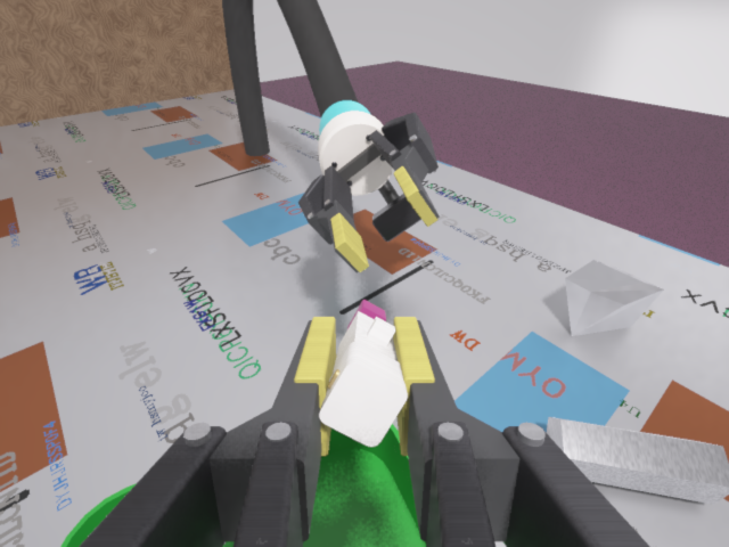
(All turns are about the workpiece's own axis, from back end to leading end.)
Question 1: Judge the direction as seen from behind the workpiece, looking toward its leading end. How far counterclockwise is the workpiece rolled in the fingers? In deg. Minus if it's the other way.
-29
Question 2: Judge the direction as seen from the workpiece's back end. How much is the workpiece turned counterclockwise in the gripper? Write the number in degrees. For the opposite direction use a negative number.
-29
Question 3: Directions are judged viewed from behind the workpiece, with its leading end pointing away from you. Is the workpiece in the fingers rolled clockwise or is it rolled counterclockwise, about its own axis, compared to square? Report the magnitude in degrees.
Clockwise, 29°
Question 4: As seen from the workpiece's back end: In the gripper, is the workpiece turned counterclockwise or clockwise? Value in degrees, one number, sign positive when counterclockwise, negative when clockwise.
-29
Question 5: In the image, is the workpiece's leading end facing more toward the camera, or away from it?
Away
